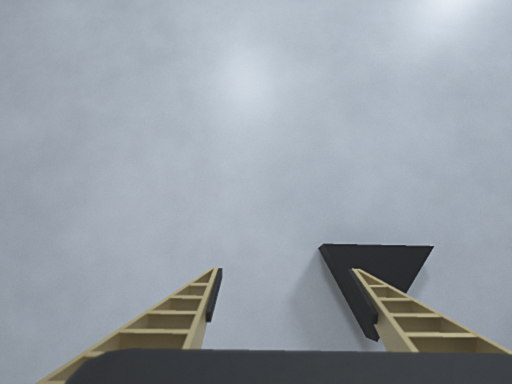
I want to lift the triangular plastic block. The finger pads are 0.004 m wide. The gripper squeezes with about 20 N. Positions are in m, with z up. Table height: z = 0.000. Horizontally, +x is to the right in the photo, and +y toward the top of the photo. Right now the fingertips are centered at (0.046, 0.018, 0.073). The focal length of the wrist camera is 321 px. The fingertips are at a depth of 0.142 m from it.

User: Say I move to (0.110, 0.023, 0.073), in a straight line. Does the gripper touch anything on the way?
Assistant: No.

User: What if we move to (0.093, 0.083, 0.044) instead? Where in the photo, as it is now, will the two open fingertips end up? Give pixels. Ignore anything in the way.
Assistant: (311, 161) and (406, 161)

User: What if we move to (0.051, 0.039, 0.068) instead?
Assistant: (236, 226) and (352, 226)

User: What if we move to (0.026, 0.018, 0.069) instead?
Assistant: (179, 272) and (299, 273)

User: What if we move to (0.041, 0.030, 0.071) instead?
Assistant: (213, 244) and (333, 245)

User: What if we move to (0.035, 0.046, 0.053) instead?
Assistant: (208, 218) and (312, 219)

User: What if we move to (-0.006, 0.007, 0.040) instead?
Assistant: (131, 296) and (234, 297)
